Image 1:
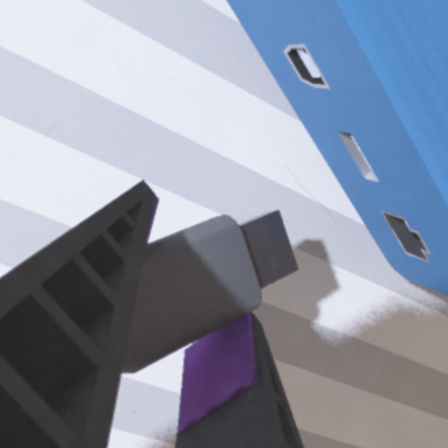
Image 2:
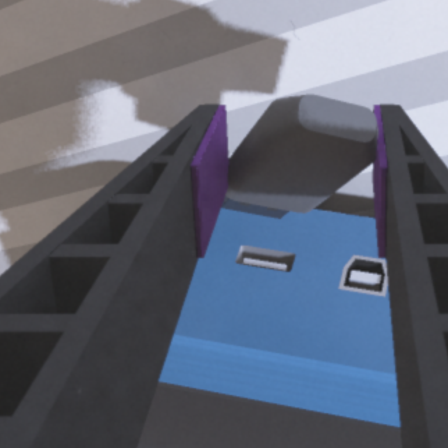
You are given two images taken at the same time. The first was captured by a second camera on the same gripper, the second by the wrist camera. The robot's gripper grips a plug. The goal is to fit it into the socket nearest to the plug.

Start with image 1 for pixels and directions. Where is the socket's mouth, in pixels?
[358, 156]

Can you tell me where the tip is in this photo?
[281, 240]

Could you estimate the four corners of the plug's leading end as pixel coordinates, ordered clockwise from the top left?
[264, 212], [280, 208], [300, 269], [283, 271]

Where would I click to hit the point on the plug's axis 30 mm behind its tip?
[159, 297]

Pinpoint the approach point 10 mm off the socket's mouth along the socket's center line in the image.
[322, 188]

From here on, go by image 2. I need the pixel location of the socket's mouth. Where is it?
[265, 258]

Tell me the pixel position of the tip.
[252, 202]

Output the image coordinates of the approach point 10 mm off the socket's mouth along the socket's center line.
[262, 229]

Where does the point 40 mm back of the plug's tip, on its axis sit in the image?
[323, 132]

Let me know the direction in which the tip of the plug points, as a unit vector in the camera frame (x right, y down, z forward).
[-0.37, 0.38, 0.85]

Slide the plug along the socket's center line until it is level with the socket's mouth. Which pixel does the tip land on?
[261, 279]

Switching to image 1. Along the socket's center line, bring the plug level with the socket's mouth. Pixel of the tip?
[373, 157]

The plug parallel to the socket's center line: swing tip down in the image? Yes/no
no

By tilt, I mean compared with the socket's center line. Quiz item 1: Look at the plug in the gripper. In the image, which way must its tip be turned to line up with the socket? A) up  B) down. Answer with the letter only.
A

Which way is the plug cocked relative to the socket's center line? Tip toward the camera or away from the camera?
away

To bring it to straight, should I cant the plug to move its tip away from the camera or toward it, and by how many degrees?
Tip toward the camera, 30°

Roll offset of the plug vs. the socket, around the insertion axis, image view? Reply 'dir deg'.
ccw 11

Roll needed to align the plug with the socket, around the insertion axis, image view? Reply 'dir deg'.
cw 11

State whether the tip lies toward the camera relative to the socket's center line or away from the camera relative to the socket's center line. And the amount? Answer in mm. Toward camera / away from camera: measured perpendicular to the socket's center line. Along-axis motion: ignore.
toward, 5 mm

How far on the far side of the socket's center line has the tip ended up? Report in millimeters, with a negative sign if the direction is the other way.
-5
